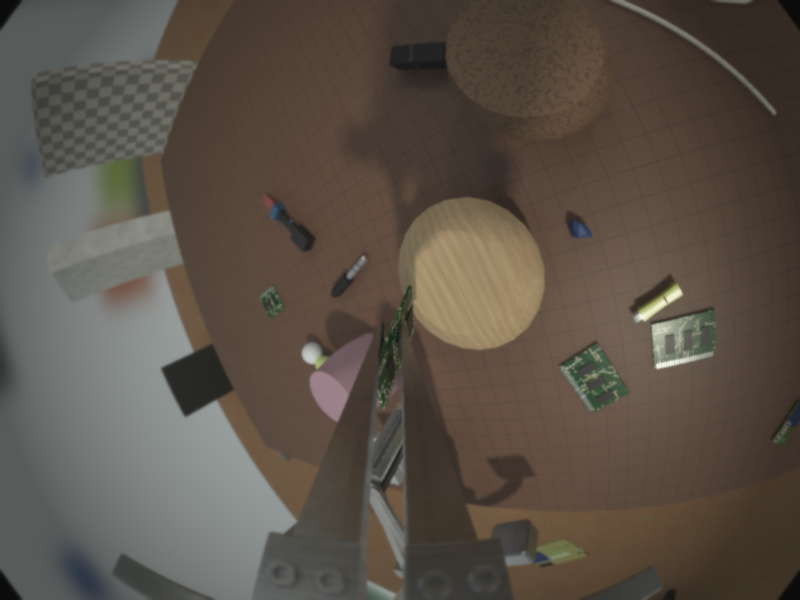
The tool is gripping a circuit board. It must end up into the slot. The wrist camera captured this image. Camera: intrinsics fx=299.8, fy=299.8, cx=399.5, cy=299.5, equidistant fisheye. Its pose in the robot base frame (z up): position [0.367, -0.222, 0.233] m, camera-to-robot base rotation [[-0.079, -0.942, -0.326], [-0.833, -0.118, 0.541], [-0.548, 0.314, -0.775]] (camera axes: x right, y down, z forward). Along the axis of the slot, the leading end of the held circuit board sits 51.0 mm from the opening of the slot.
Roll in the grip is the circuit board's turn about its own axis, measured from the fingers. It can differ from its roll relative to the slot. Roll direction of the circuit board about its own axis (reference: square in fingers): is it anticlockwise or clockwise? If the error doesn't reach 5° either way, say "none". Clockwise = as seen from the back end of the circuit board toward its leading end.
Clockwise

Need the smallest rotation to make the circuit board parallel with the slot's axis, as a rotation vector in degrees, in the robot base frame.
[4, 24, 5]

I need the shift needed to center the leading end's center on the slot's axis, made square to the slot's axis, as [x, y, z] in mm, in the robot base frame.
[-0.1, -0.9, 3.3]

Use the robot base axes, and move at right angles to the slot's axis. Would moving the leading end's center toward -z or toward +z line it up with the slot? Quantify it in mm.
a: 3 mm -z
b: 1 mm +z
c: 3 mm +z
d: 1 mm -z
c

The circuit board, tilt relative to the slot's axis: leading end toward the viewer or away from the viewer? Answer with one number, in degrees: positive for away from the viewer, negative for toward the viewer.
23

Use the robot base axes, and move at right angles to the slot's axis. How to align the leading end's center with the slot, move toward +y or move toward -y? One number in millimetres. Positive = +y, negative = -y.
-1

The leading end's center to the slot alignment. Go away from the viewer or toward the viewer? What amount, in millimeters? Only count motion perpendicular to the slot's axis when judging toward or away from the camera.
Toward, 3 mm

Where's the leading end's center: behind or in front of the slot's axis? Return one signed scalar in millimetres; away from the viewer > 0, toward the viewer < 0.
3

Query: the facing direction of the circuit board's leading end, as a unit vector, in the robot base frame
[-0.89, 0.24, -0.39]

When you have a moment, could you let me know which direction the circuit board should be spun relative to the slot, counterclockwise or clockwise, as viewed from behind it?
Clockwise

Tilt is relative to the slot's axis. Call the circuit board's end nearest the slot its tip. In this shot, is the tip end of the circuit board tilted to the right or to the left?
It's tilted to the right.

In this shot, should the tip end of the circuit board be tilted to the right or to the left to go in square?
It should be tilted to the left.

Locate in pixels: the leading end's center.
(399, 366)

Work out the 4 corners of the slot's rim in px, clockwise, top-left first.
(402, 409), (408, 410), (375, 468), (369, 465)

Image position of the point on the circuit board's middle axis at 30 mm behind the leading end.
(393, 329)

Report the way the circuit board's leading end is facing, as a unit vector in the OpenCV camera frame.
[0.08, 0.69, 0.72]

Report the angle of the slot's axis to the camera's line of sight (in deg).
40°

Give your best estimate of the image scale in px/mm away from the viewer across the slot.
1.2

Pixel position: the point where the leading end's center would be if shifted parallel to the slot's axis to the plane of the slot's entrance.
(392, 432)

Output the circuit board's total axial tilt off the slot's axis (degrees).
24°
